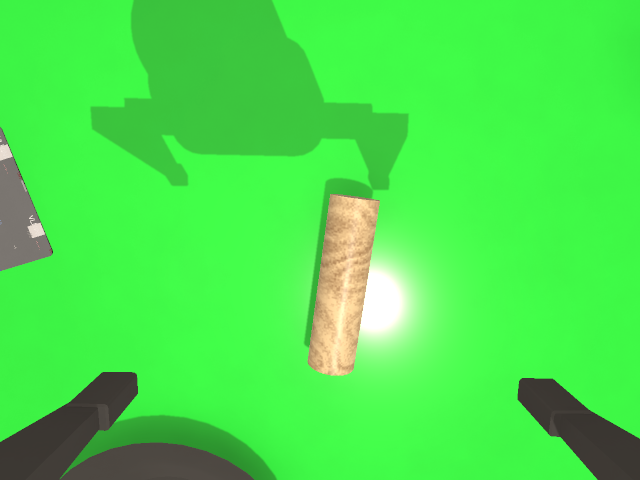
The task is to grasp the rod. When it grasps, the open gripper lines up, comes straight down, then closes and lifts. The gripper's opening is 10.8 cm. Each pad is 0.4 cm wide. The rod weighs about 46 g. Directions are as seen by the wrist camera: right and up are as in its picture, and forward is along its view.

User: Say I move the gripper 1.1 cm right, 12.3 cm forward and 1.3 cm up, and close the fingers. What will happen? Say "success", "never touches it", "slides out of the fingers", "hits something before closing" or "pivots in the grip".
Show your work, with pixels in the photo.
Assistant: Open fingertips: (251, 286) and (432, 290)
Their height above the table: 2.7 cm
Way in: clear.
The fingers overlap it by 0.3 cm from their tips.
They meet a corner or a slope.
That's too steep for friction to hold.
Answer: slides out of the fingers
